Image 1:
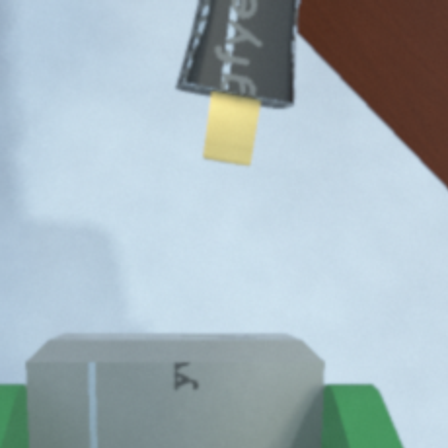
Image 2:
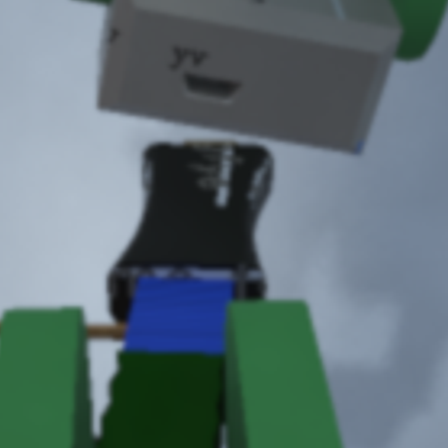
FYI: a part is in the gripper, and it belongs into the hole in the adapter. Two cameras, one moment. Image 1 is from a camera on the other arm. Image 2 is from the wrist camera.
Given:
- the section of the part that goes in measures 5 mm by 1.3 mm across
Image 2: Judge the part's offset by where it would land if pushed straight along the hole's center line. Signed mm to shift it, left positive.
-1 mm
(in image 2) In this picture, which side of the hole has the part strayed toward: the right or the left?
It has strayed toward the left.
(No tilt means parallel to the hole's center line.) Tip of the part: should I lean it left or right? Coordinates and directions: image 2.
Left.
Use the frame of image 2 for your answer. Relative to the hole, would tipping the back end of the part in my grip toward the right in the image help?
Yes
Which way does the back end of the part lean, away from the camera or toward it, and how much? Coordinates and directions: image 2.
Toward the camera, 7 degrees.
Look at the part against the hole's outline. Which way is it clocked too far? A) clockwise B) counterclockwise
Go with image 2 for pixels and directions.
B
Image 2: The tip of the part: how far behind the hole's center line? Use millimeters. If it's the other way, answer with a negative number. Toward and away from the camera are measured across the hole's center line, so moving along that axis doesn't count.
-2
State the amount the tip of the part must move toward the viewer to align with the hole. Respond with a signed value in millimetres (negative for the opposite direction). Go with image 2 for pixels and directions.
-2
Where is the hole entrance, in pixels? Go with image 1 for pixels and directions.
(208, 335)
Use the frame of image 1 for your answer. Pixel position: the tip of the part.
(224, 162)
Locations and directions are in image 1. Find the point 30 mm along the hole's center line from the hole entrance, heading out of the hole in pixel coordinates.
(211, 25)
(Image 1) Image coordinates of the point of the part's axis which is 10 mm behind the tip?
(241, 51)
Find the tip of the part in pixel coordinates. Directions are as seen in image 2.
(211, 147)
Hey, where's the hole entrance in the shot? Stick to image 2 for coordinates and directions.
(210, 88)
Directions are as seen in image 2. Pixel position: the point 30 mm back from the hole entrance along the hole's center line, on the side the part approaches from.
(231, 243)
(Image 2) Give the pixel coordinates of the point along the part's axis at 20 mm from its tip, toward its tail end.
(195, 243)
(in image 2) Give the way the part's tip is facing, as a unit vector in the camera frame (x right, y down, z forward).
[0.09, -0.58, 0.81]
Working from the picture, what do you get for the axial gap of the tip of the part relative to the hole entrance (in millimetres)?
17
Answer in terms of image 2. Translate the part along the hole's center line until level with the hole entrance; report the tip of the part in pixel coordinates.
(201, 67)
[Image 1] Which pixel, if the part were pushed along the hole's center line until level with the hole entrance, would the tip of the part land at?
(222, 336)
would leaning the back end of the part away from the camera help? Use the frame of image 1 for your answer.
yes
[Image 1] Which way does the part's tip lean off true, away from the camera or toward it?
Away
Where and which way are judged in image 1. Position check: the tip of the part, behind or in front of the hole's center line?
in front
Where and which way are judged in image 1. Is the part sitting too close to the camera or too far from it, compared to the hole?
Too close
